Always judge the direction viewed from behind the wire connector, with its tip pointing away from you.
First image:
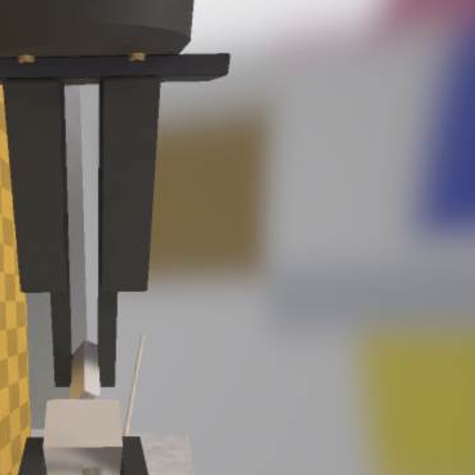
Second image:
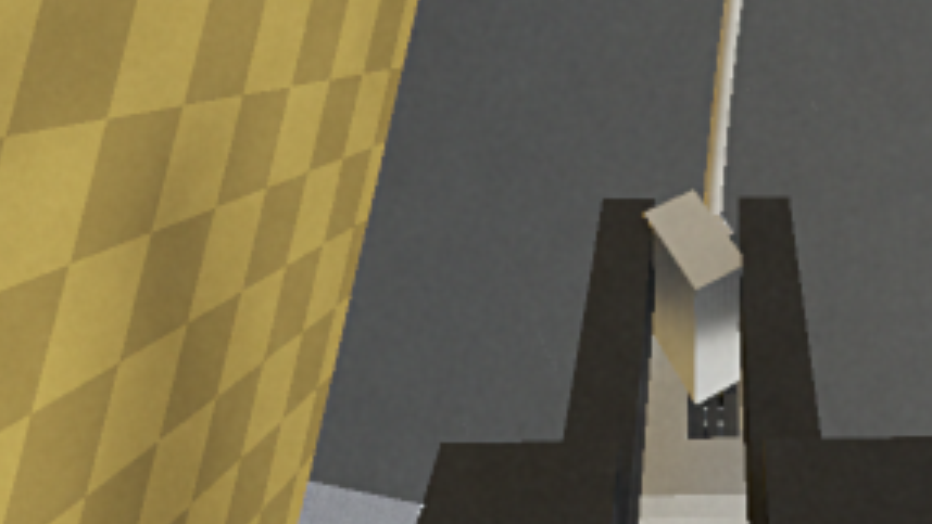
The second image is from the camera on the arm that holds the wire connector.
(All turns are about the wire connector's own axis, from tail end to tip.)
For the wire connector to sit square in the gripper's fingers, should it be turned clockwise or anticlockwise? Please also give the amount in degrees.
clockwise, 30°

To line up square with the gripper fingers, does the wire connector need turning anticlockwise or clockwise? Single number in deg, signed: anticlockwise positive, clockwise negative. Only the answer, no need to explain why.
-30
